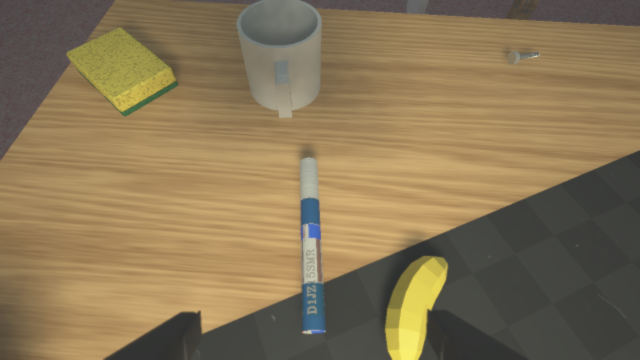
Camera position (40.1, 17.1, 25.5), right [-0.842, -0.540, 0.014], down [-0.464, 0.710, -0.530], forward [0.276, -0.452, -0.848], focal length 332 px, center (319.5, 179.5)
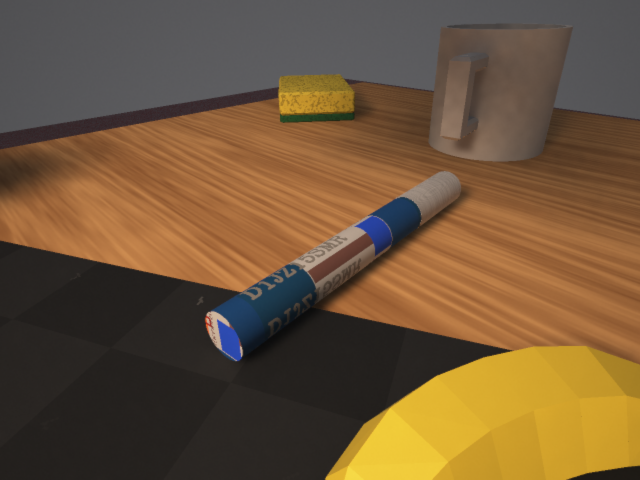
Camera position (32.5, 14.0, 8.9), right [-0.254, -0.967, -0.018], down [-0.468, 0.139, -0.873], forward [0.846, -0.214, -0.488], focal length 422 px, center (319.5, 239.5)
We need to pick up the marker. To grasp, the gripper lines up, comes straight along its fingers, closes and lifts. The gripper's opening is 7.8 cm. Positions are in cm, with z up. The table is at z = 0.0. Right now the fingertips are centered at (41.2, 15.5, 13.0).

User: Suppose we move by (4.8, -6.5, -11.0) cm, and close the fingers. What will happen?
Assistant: The fingers miss it, and close on air.

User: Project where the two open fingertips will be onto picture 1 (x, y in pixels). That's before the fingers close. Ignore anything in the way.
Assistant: (256, 232) and (359, 232)

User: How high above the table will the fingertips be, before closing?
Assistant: 2.0 cm
